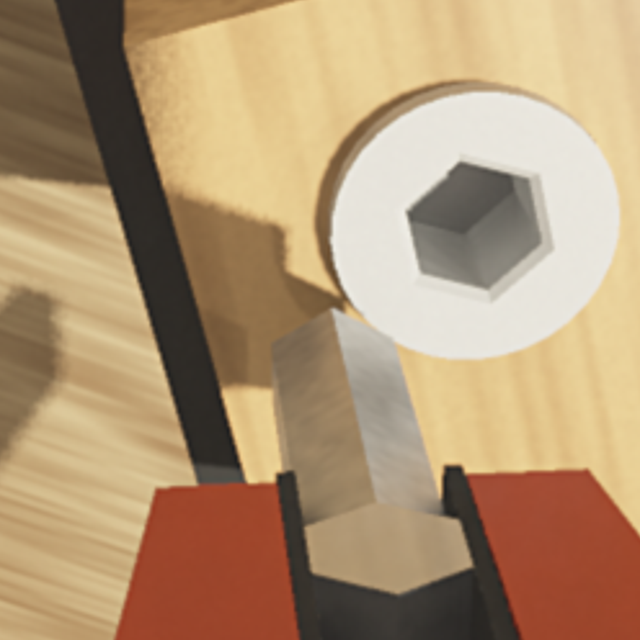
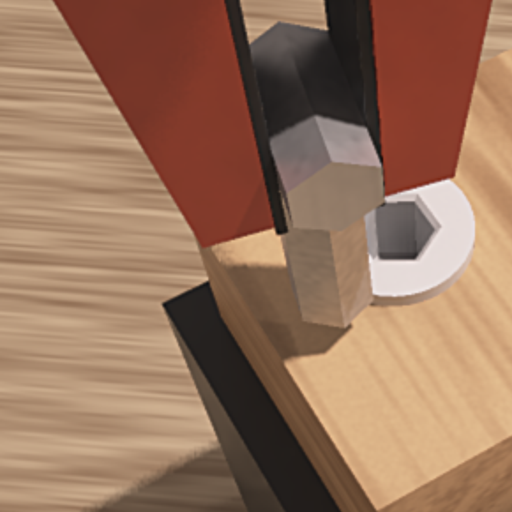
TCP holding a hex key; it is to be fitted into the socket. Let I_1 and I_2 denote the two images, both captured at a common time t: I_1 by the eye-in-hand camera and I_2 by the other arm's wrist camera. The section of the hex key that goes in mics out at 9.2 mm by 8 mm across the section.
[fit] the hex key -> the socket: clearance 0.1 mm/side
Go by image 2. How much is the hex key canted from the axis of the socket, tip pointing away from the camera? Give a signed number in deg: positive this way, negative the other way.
0
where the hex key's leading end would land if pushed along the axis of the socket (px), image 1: [328, 351]
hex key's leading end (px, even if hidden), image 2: [332, 296]

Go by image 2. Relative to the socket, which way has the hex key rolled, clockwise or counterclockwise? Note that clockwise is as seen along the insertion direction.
clockwise

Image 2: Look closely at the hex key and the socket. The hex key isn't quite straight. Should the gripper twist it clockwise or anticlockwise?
anticlockwise
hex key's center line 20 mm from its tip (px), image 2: [313, 182]
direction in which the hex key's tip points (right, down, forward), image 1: [0.01, -0.42, 0.91]
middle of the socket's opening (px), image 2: [394, 227]
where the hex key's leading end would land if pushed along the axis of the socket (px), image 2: [334, 309]
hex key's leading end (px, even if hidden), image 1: [331, 368]
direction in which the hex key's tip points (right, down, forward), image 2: [0.01, 0.43, 0.90]

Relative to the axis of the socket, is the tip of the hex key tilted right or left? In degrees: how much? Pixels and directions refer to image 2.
0 degrees
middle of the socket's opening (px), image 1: [475, 229]
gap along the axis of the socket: 2.7 mm
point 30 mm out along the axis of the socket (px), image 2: [380, 36]
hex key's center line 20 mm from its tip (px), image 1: [363, 516]
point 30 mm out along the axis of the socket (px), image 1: [566, 437]

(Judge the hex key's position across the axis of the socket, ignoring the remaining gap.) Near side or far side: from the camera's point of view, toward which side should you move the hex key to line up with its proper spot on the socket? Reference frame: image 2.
Far side

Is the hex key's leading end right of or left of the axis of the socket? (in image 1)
left

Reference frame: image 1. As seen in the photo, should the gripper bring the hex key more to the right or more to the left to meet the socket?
It should bring it more to the right.

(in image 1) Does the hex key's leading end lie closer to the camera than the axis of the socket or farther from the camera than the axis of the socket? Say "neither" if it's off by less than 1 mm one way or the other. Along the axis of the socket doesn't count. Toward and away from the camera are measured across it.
farther

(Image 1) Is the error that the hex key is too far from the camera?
Yes
